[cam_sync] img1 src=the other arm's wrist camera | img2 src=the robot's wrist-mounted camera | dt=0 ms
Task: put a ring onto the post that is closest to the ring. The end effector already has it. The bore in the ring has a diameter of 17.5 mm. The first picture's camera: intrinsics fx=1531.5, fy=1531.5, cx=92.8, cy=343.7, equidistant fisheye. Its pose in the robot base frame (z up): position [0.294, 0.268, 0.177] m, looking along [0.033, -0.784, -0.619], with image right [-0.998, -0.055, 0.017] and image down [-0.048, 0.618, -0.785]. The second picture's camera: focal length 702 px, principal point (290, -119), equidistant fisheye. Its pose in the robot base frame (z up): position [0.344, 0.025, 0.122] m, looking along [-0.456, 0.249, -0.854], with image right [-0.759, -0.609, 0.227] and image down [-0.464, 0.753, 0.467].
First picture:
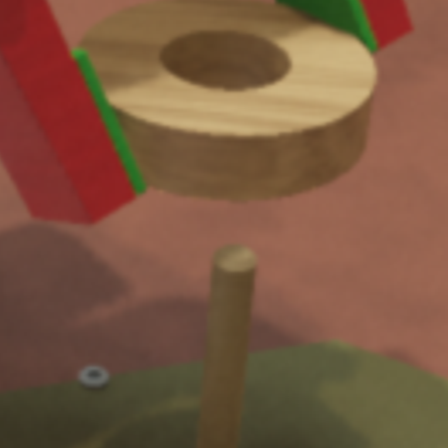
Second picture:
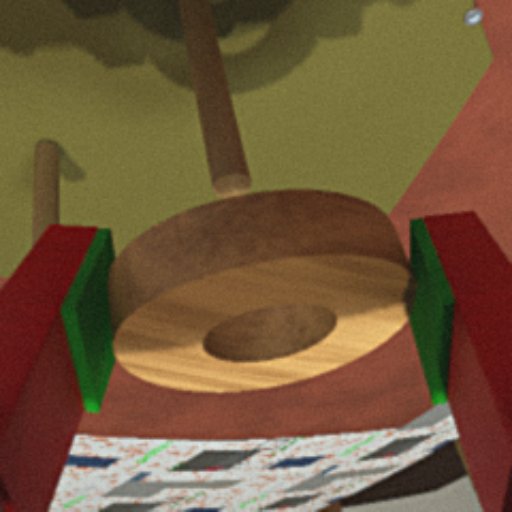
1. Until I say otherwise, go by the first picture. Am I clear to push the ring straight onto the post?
Yes. It's lined up and straight, so slide it straight on.
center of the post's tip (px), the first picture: (235, 252)
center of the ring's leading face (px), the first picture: (221, 123)
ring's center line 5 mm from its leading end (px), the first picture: (223, 90)
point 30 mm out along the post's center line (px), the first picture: (251, 61)
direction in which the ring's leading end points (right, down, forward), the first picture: [-0.01, 0.79, 0.62]
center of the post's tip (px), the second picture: (233, 191)
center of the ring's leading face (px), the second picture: (255, 274)
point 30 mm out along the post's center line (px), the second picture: (274, 361)
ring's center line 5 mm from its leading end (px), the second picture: (262, 305)
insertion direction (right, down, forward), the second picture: [-0.23, -0.47, 0.85]
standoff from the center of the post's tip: 0.0185 m
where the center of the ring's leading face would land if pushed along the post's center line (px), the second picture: (231, 172)
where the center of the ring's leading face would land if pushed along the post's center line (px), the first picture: (213, 236)

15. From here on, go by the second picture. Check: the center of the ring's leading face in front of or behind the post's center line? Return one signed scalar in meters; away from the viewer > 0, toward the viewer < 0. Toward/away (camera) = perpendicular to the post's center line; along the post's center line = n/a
-0.0048

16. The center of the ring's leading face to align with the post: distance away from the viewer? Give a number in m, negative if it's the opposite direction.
0.0048
